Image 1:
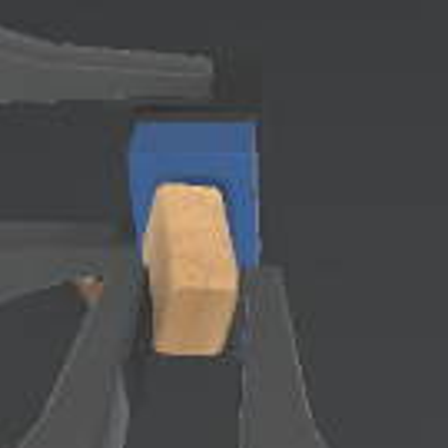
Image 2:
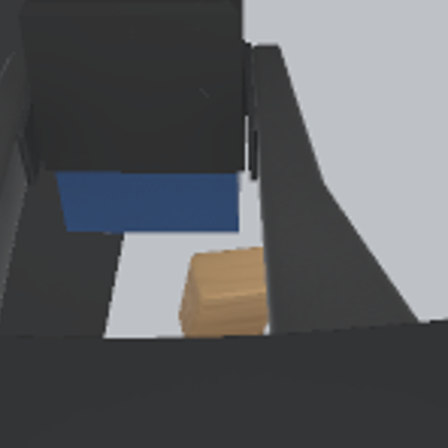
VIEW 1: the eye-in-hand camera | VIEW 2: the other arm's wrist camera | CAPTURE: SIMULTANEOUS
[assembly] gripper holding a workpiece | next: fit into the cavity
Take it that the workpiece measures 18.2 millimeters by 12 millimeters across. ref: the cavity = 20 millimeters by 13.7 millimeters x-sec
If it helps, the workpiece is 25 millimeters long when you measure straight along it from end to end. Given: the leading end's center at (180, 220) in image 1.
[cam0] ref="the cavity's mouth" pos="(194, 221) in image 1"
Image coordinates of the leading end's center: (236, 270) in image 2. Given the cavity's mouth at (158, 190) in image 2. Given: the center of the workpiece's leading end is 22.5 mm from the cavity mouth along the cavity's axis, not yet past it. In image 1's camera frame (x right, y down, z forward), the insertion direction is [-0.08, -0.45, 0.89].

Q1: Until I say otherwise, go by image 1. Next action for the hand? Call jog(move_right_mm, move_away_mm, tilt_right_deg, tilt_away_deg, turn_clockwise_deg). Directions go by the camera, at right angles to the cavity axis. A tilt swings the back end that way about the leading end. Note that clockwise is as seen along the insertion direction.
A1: jog(2.8, 14.4, -13, -9, -16)
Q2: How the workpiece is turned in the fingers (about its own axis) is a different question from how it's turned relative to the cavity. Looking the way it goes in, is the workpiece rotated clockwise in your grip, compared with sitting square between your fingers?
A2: Yes
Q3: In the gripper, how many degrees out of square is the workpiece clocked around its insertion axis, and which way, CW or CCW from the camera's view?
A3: 17.3° CW
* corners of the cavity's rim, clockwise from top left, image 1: (158, 181), (224, 180), (229, 260), (166, 260)
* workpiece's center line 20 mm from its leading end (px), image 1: (193, 301)
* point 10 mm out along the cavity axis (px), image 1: (190, 248)
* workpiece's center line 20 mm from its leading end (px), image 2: (222, 317)
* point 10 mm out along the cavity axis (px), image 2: (162, 228)
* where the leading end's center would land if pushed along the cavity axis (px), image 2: (232, 190)
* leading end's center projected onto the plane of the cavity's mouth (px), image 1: (190, 161)
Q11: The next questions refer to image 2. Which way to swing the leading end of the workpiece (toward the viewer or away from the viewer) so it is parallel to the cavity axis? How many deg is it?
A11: away, 12.1°
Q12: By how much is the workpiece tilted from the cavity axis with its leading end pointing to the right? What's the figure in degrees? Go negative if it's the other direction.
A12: +10.3
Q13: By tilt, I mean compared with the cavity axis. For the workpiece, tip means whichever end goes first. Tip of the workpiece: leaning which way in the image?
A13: Right
